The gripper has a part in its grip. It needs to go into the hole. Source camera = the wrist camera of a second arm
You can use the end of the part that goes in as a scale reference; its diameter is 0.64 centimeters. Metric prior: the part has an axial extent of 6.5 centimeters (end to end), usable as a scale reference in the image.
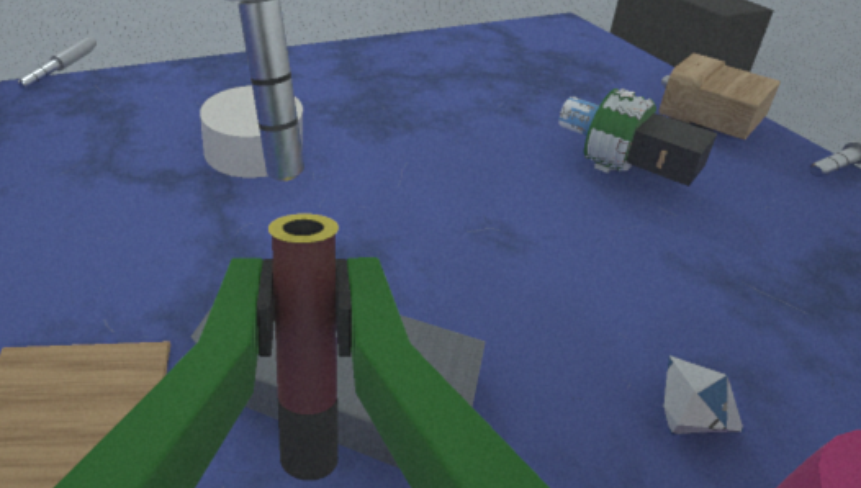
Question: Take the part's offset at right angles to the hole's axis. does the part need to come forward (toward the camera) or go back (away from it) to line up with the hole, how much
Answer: forward, 1.8 mm

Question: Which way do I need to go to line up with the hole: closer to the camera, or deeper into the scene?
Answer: Closer to the camera.

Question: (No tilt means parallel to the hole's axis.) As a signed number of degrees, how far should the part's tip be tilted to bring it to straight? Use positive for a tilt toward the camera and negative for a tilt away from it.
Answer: +7°

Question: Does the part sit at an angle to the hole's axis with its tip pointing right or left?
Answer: Right
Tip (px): (286, 174)
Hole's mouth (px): (303, 227)
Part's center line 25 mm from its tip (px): (262, 26)
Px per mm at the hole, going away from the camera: 2.5

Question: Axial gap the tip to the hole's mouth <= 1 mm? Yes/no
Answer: No
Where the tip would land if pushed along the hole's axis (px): (288, 223)
